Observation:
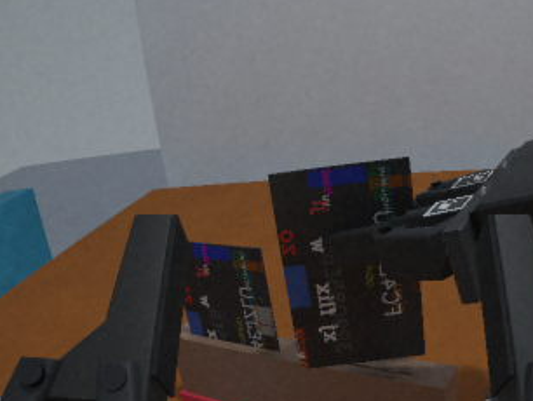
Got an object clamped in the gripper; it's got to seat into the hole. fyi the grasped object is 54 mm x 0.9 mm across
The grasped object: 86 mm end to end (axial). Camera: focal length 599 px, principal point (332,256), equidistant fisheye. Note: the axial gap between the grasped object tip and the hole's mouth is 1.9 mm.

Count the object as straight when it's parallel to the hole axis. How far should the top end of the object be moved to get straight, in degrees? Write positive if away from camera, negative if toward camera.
-2°
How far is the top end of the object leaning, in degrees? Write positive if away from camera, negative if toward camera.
+2°
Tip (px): (363,362)
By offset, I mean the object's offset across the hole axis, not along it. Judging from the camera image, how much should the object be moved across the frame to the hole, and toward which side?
4 mm toward the left
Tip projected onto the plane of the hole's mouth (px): (363,365)
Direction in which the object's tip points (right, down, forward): [0.13, 0.93, 0.35]
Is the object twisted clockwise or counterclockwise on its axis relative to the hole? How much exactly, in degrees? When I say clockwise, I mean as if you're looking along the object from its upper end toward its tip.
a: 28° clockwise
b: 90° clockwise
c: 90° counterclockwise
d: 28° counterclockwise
d
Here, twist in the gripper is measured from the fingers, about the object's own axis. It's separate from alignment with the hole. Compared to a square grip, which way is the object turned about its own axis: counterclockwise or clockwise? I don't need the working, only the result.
Counterclockwise
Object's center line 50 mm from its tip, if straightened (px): (350,255)
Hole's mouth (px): (354,364)
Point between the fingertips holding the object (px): (348,240)
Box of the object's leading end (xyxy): [304, 354, 422, 369]
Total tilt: 2°
